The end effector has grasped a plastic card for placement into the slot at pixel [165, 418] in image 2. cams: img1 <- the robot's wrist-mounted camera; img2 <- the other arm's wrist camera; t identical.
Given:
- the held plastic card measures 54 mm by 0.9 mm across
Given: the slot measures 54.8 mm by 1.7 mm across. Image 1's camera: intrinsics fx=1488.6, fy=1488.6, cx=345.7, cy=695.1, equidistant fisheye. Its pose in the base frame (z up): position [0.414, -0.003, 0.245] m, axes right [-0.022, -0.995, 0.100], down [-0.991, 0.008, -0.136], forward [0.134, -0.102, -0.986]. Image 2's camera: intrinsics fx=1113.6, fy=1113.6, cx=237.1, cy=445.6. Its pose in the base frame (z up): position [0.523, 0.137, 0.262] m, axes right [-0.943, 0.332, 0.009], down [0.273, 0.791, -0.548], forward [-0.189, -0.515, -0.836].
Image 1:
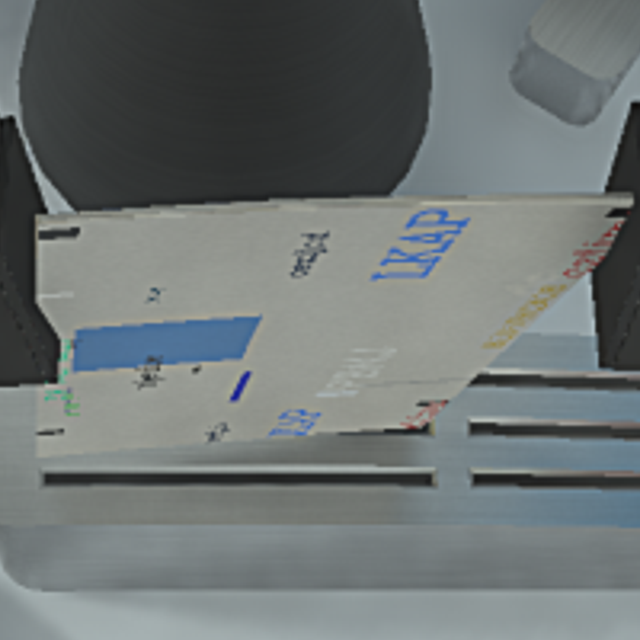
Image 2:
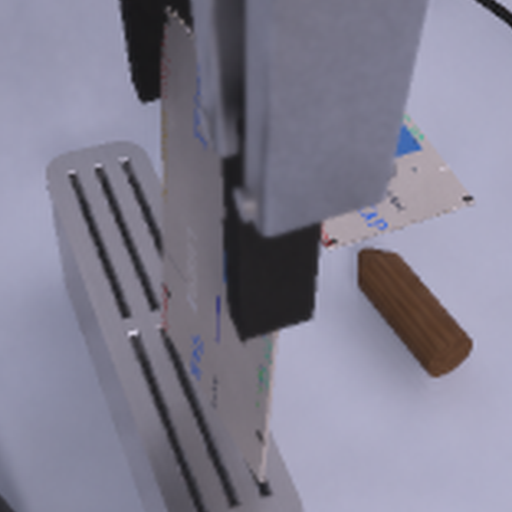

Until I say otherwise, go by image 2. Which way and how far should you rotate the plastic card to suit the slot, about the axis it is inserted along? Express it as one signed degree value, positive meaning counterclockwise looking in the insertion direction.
-6.3°

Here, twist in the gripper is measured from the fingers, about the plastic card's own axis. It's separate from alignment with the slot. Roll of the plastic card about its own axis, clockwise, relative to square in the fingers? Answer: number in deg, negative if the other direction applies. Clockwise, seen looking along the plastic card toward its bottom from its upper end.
-5.5

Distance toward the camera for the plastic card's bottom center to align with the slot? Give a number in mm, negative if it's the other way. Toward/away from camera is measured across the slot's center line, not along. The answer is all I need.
+2.1

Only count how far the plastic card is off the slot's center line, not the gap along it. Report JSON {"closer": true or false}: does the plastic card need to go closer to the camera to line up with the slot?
{"closer": true}

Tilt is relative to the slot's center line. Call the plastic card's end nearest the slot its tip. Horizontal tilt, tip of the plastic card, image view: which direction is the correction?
Right

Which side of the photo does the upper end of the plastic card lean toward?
The right.

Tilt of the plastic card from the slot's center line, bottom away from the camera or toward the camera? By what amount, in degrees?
6.7° toward

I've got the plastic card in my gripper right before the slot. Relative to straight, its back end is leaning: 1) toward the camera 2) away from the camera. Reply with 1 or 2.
2
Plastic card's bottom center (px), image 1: (232, 437)
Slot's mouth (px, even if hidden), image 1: (238, 373)
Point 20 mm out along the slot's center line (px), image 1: (242, 320)
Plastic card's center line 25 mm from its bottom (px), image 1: (258, 390)
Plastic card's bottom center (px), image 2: (210, 400)
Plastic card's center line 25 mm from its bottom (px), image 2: (213, 323)
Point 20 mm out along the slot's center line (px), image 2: (161, 367)
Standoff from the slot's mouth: 3.8 mm
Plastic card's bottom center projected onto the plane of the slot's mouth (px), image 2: (210, 409)
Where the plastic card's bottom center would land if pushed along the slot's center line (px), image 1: (232, 446)
